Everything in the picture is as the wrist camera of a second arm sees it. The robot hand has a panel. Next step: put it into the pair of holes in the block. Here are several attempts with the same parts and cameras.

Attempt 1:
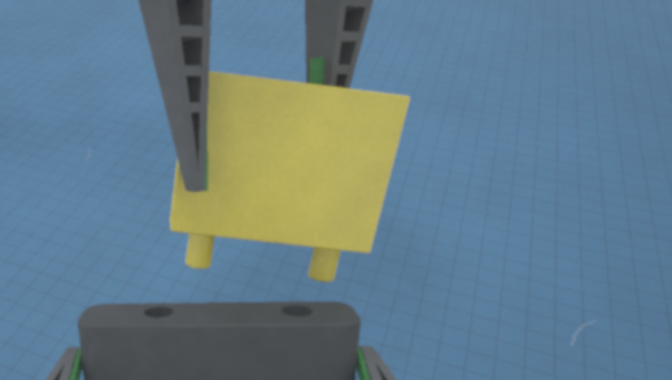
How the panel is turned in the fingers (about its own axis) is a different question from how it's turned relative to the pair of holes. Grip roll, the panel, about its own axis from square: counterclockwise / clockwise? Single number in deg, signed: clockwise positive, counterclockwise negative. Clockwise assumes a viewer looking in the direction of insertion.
+30

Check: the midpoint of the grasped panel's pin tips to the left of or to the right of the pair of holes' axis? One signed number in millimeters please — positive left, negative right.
-9

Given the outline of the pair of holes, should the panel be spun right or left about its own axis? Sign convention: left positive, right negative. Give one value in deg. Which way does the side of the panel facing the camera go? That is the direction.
+6

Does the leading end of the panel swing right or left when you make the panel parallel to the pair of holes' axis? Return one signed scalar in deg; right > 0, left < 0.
+9
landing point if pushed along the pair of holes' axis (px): (259, 288)

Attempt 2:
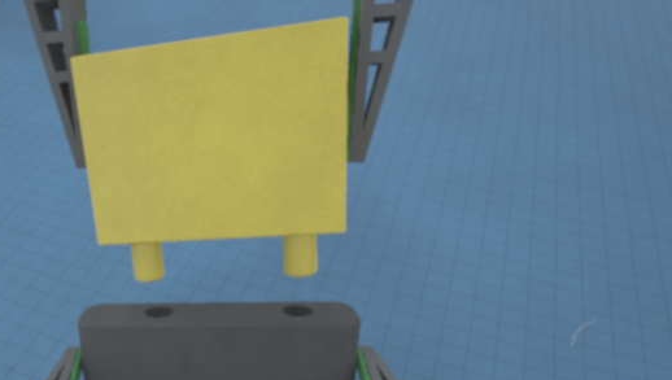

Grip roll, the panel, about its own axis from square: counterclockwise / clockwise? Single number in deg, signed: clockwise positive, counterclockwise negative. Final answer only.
0

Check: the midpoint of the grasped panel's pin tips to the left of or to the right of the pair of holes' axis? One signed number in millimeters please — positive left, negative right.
+1

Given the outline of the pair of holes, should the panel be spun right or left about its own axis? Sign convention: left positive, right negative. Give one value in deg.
-8

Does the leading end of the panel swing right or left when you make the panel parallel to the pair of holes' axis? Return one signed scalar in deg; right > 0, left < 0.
-4
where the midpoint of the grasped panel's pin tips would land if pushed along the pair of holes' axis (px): (222, 324)

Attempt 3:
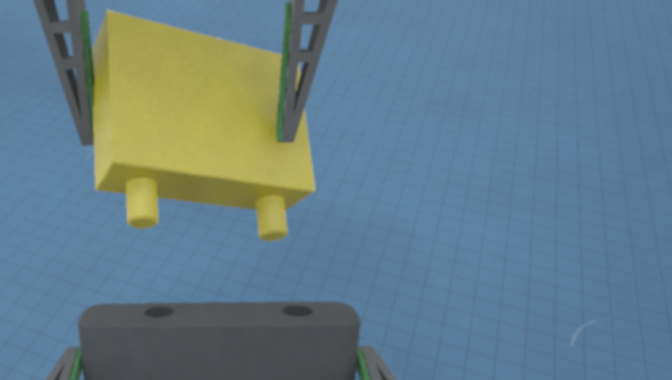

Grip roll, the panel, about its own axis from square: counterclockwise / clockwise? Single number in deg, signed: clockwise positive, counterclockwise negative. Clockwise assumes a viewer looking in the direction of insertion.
-27

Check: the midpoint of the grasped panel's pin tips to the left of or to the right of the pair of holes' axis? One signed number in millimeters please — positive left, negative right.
+4

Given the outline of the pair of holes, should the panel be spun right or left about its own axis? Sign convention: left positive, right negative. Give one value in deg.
+29

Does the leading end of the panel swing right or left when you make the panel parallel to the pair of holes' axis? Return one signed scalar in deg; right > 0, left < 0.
-4
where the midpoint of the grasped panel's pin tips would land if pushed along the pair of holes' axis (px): (212, 312)

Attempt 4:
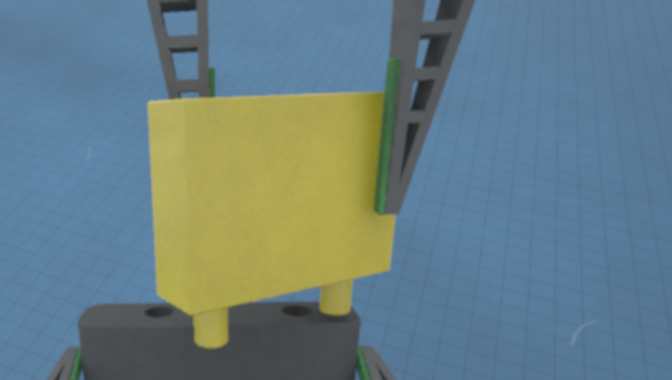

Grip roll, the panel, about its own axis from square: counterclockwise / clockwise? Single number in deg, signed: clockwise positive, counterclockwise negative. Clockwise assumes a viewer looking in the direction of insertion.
-31

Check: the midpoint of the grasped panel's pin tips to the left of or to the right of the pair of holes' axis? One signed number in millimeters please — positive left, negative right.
-13

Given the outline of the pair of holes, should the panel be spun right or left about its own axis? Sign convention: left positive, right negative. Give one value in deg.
+32

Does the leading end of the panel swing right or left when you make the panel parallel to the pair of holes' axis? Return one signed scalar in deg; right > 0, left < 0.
0
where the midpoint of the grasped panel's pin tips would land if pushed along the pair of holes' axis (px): (276, 330)

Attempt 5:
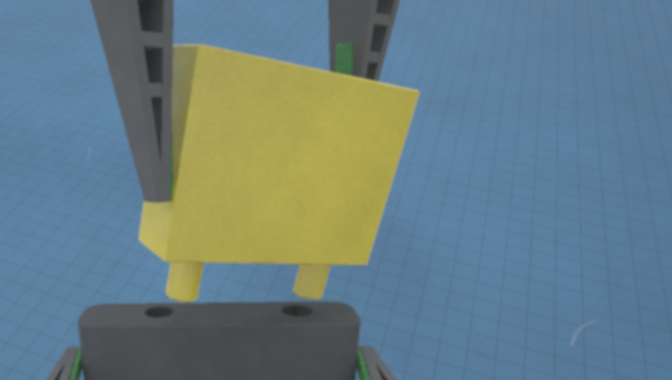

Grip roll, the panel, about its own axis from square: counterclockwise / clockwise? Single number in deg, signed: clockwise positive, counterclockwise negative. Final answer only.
+13

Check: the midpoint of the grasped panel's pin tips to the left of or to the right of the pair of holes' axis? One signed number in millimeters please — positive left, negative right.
-5

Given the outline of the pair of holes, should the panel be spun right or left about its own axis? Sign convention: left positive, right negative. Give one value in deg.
+29

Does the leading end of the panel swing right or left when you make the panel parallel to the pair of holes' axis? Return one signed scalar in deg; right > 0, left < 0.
+11
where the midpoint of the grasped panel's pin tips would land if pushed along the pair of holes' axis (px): (247, 324)

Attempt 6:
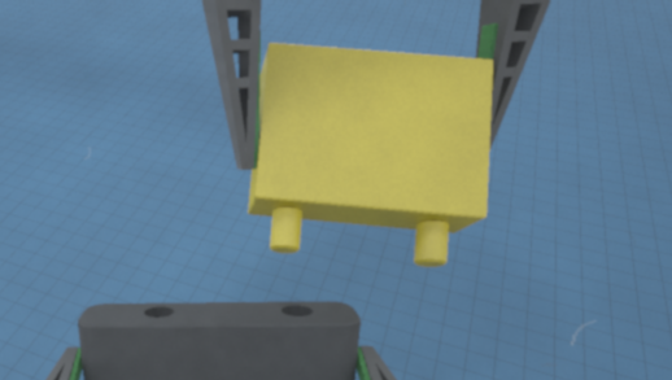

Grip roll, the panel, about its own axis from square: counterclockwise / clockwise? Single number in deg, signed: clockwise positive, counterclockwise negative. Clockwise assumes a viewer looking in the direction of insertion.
+9

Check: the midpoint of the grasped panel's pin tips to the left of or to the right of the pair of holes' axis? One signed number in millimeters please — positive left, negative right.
-34

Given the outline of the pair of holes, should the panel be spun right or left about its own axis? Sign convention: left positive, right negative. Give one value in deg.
+2

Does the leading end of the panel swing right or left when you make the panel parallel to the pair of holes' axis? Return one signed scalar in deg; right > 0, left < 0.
+2
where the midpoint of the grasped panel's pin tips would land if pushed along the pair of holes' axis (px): (352, 308)

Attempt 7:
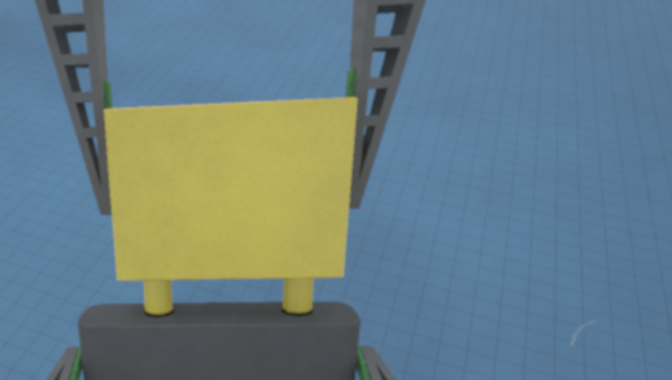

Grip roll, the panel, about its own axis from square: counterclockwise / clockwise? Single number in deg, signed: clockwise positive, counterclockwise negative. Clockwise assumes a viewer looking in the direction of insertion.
0

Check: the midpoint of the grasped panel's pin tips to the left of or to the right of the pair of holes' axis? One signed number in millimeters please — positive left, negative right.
0

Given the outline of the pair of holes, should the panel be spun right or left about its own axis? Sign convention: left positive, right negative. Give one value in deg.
0

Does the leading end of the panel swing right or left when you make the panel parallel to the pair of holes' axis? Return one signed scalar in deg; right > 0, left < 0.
0
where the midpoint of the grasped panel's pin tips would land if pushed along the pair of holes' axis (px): (227, 311)

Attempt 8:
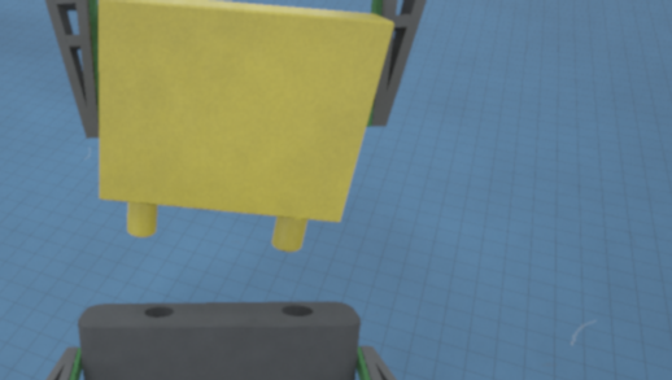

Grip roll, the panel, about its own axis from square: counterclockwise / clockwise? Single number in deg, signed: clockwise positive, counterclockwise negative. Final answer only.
+1

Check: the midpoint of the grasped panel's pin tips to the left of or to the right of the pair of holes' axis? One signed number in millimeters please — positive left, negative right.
+4

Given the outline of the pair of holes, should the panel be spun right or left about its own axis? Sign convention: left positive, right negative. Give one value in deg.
0

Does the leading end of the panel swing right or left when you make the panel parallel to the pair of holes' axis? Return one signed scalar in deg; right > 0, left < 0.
+7
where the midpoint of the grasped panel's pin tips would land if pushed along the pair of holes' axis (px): (214, 312)
